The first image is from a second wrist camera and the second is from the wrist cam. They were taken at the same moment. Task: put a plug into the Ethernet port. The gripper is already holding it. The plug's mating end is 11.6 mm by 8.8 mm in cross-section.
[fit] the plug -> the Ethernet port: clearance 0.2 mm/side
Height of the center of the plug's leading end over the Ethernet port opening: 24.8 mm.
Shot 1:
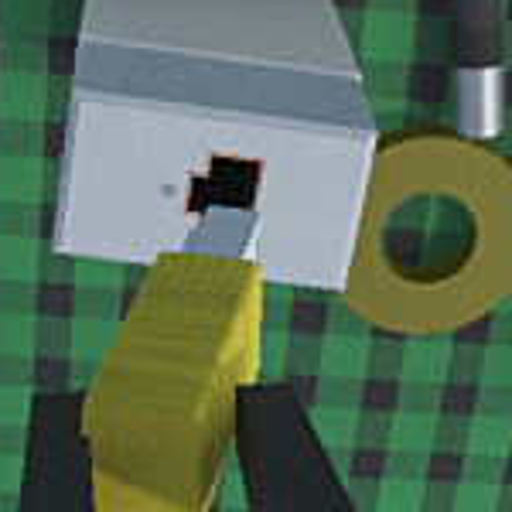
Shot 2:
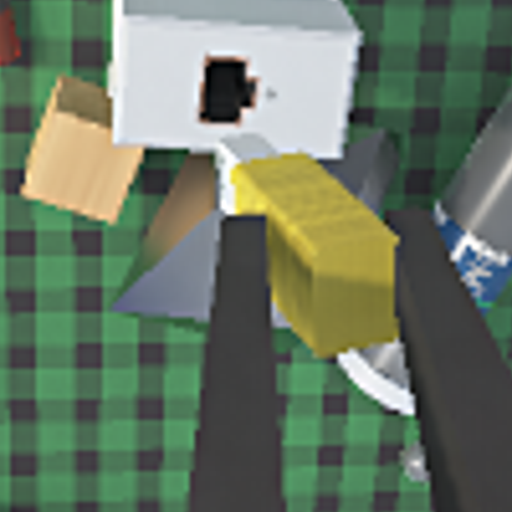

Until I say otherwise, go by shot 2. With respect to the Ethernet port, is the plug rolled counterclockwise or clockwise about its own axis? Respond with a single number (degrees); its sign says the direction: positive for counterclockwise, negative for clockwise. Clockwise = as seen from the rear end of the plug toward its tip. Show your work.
Across its tip, its midline runs from (212, 173) to (264, 164)
Matched to the Ethernet port, that would run from (212, 169) to (264, 168)
So it's rolled about 8° counterclockwise
Answer: 8

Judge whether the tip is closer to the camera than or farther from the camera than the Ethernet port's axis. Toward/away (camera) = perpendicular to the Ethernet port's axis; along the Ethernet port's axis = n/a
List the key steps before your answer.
Shot 2: tip at (238, 168), Ethernet port at (223, 91)
Shot 1: tip at (234, 249), Ethernet port at (229, 198)
Let g be the gap along the axis, d the offset away from shot 2's camera, and s the offset to the right in shot 2
s ≈ -0.2 mm
In shot 2 it looks 12.6 mm out along the axis: 0.37 g + 0.93 d = 12.6
In shot 1 it looks 6.3 mm out along the axis: 0.39 g - 0.92 d + 0.05 s = 6.3
Solving: g = 24.8 mm, d = 3.7 mm
Answer: farther

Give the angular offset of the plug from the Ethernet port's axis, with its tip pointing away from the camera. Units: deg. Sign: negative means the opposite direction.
1

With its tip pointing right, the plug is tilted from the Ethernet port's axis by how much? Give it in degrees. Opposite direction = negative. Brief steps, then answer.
Tip at (238, 168)
30 mm back along its center line: (308, 244)
If it were straight, that would be at (258, 263)
The difference has a component of 52.9 px right
At about 7.38 px/mm, that's 52.9 / 7.38 = 7.2 mm
Its rear end leans asin(7.2 / 30) = 14° that way, so its tip points left
Answer: -14
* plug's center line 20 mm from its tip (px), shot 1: (199, 333)
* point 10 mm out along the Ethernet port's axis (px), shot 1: (232, 227)
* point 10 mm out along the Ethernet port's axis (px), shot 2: (227, 112)
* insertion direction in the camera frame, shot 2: [-0.11, -0.33, 0.94]
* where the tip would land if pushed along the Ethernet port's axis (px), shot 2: (225, 109)
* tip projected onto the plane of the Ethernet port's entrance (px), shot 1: (227, 174)
